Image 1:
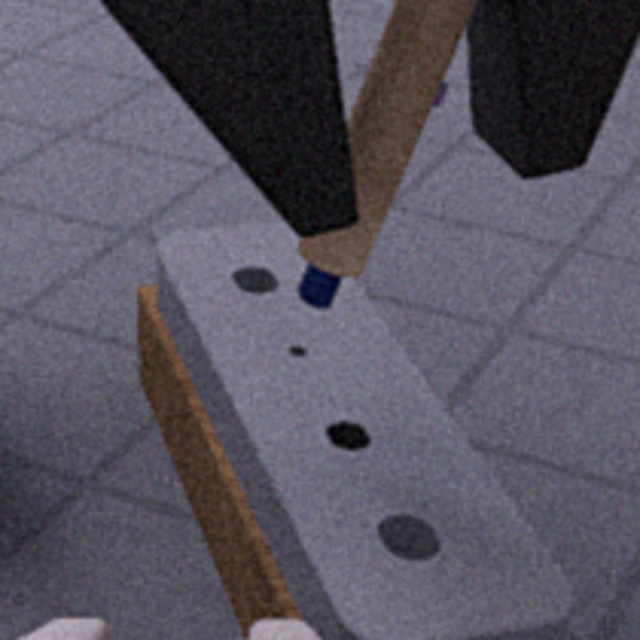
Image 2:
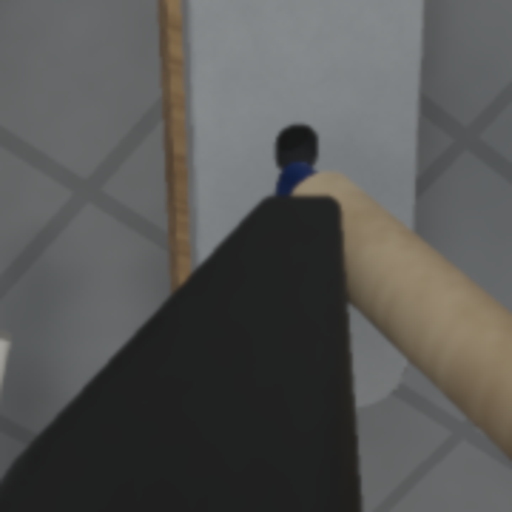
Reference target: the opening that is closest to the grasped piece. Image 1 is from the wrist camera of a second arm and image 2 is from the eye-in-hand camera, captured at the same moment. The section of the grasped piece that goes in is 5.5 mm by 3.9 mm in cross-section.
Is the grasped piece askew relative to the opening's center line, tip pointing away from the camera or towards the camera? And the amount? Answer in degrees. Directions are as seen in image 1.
7.4 deg towards
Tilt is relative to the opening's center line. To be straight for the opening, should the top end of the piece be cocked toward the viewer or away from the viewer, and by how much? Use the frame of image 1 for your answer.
Toward the viewer, 7.4°
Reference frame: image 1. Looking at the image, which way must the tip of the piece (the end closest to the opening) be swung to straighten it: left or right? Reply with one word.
right
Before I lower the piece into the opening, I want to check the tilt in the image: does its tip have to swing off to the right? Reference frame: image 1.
Yes
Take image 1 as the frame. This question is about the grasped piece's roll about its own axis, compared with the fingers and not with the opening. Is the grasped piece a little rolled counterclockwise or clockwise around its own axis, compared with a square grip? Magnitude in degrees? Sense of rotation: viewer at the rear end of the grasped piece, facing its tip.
11.8 deg clockwise
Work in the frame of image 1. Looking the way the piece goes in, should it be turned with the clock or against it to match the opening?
Against it
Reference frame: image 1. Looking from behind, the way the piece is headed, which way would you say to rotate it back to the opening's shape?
Counterclockwise.
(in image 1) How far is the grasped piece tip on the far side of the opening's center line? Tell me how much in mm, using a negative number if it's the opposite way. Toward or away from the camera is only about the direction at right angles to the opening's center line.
3.7
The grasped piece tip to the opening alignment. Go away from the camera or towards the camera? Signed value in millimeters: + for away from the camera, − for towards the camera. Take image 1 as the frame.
-3.7
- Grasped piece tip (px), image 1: [313, 299]
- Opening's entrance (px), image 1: [348, 435]
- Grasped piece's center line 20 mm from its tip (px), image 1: [379, 137]
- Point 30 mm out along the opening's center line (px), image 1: [365, 198]
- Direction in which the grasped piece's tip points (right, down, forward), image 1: [-0.35, 0.85, 0.39]
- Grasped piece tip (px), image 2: [292, 187]
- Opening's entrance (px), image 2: [296, 149]
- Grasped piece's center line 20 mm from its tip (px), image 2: [415, 297]
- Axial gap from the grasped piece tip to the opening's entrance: 15.7 mm
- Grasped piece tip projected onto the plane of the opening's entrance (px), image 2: [264, 110]
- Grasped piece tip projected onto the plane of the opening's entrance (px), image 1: [307, 416]
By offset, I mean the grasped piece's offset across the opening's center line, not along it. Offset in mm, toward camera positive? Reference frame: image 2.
6.0 mm
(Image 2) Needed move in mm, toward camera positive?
-6.0 mm
